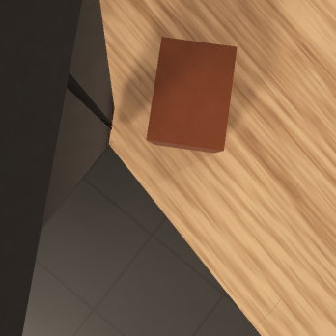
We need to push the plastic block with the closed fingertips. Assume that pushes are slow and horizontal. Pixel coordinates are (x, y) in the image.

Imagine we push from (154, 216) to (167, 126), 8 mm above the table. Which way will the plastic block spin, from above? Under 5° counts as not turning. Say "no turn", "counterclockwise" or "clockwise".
clockwise
